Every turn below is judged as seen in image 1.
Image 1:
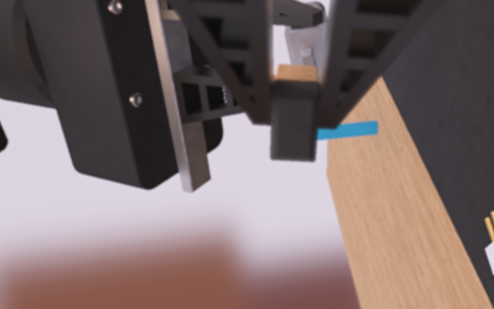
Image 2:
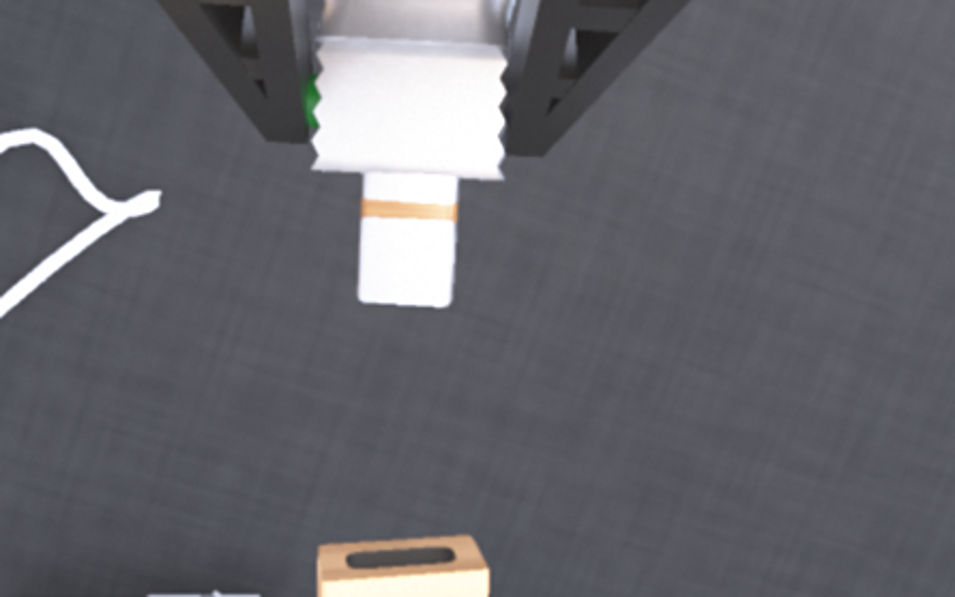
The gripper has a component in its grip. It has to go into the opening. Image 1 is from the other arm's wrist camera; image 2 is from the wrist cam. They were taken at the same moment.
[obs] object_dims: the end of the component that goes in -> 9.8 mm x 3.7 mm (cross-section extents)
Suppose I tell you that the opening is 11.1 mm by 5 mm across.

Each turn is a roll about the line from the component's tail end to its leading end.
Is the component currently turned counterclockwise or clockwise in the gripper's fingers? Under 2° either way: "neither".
Counterclockwise
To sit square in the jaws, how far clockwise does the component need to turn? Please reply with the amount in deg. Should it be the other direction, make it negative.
+8
